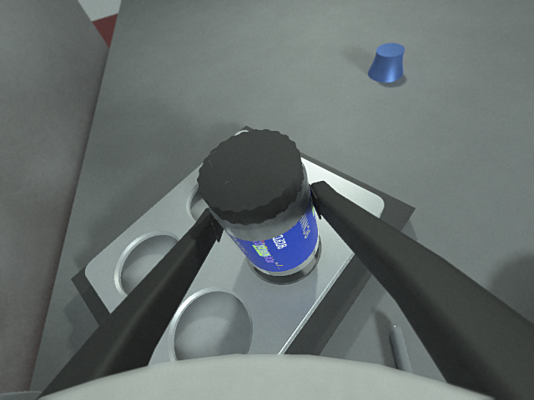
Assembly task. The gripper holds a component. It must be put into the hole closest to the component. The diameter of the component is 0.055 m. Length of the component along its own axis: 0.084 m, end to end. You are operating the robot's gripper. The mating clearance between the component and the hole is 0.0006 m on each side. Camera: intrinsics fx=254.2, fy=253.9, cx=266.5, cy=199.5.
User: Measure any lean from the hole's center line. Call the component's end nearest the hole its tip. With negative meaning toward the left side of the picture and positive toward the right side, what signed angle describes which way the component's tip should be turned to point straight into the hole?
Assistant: -4°

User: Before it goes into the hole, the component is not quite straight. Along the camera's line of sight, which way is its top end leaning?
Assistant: Away from the camera
